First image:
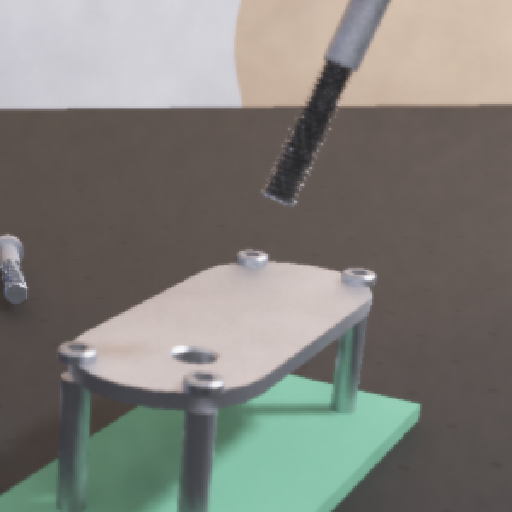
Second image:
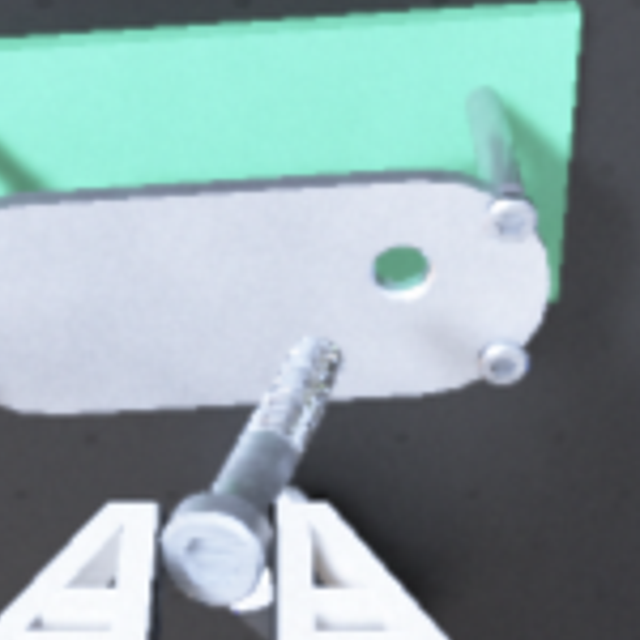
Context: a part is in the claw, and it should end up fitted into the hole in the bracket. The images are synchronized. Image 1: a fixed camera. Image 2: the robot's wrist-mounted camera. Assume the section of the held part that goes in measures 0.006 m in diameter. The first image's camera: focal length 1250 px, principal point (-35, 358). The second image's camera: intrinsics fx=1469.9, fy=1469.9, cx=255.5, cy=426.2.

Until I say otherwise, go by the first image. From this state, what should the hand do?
Tilt the part's back end 19.6° left and 6.8° to the near side, pivoting on its tip. Shift the part 11 mm left and 7 mm to the near side. Then guide it straight in.
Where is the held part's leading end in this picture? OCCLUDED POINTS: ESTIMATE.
(277, 199)
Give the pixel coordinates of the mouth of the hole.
(194, 355)
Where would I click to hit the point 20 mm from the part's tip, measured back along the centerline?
(332, 80)
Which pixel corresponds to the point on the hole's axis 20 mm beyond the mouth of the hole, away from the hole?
(203, 236)
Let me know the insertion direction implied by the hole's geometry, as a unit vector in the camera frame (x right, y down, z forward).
[-0.01, 0.94, 0.35]
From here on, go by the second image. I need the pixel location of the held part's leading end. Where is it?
(317, 360)
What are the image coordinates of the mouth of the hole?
(401, 272)
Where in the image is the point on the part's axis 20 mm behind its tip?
(273, 443)
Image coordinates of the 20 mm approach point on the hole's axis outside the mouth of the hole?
(414, 376)
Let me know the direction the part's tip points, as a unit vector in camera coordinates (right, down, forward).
[0.25, -0.44, 0.86]
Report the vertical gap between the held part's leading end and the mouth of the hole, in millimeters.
25
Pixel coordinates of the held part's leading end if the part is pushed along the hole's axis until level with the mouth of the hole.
(311, 229)
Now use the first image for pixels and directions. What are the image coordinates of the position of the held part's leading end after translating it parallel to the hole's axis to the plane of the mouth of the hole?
(262, 346)
